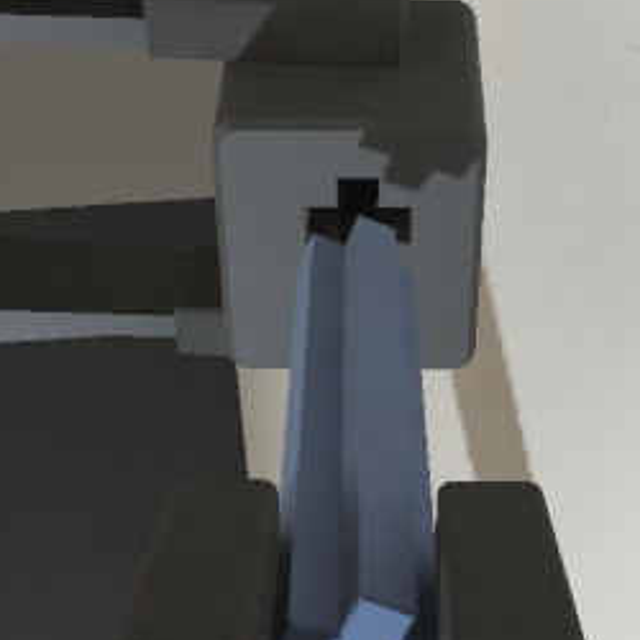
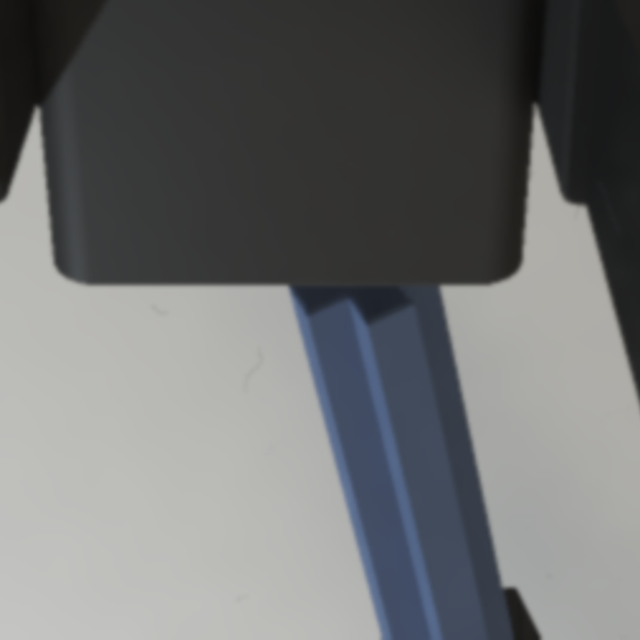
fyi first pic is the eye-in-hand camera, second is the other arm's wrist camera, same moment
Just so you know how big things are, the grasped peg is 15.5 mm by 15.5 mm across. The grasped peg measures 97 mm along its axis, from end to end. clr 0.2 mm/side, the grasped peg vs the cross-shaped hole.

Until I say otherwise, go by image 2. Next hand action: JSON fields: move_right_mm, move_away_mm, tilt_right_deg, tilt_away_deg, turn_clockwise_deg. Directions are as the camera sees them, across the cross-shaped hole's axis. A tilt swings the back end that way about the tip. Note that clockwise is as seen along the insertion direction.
{"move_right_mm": -2.3, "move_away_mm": 0.0, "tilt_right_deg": -11, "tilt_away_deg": -1, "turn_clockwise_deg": -23}

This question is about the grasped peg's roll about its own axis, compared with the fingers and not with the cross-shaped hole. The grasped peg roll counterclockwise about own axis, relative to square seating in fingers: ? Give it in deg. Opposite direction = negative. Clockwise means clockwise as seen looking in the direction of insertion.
-22
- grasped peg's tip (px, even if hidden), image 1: x=355, y=269
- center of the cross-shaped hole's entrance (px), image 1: x=358, y=225
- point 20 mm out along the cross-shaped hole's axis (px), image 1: x=356, y=301
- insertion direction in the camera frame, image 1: [0.01, -0.69, 0.72]
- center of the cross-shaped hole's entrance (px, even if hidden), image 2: x=341, y=156
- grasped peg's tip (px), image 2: x=360, y=270
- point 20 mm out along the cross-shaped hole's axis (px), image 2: x=339, y=302
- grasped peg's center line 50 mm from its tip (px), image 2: x=432, y=572
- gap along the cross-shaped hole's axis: 15.3 mm
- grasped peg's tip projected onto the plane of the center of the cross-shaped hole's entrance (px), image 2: x=362, y=157
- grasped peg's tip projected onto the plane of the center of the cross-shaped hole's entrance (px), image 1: x=357, y=212

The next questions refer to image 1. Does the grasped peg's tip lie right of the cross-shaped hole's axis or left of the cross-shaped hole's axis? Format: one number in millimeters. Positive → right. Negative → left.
-0.2
